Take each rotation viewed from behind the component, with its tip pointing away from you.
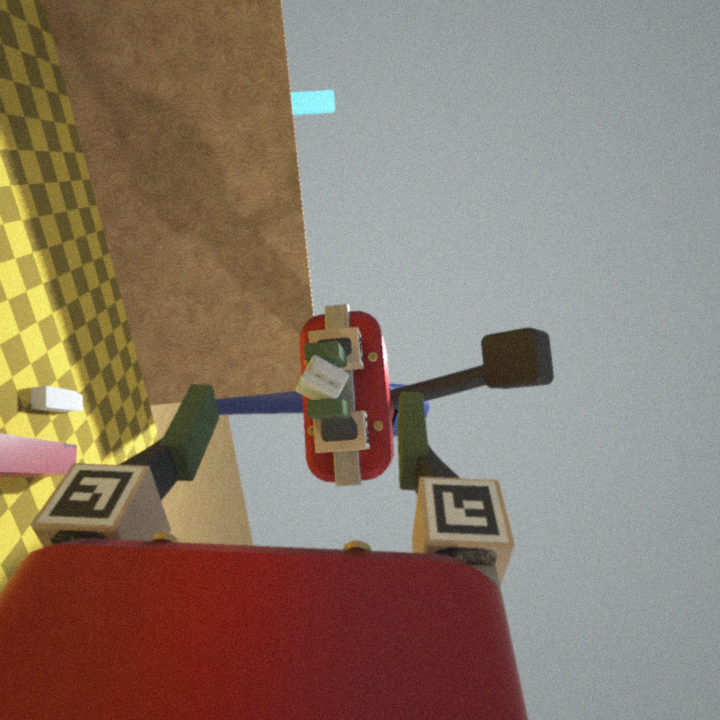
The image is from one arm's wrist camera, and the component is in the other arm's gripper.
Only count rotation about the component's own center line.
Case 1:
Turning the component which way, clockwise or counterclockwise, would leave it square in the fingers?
clockwise
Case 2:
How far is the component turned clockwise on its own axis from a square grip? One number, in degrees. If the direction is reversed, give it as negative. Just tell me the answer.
-32
